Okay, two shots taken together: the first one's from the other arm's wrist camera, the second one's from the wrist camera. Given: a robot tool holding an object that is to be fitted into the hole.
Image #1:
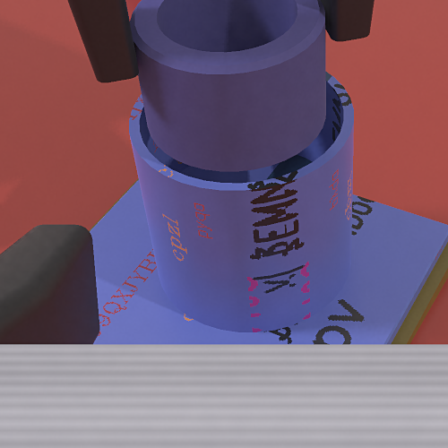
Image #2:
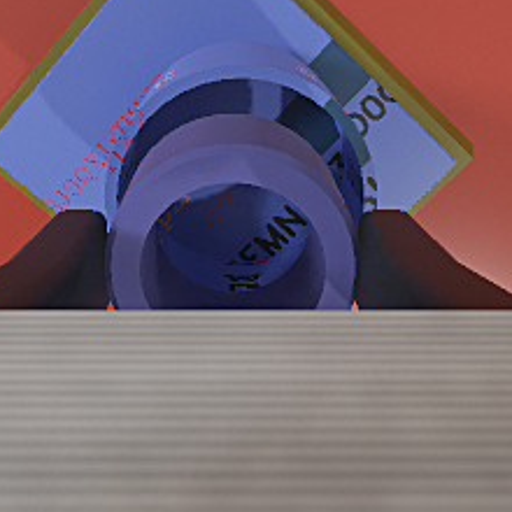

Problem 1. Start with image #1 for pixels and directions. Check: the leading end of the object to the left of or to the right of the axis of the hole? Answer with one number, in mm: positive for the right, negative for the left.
-0.9
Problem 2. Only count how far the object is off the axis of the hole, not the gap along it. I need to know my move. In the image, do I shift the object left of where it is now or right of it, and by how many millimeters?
Right of it, 0.9 mm
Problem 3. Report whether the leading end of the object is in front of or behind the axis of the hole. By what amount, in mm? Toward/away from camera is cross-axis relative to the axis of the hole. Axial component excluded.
in front, 2.4 mm
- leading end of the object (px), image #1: (236, 112)
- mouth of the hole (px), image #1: (241, 115)
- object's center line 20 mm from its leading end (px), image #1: (228, 21)
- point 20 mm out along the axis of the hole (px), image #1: (233, 25)
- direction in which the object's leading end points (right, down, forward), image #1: [0.02, 0.69, 0.72]
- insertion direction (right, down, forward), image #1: [0.02, 0.69, 0.72]
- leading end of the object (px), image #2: (232, 220)
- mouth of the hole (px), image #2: (240, 203)
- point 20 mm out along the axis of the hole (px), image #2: (242, 245)
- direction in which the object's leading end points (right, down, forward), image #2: [0.00, -0.33, 0.94]
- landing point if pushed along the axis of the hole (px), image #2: (232, 215)
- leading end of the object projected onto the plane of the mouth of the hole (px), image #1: (237, 122)
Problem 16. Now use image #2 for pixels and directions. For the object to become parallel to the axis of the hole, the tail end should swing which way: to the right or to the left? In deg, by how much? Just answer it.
0 deg
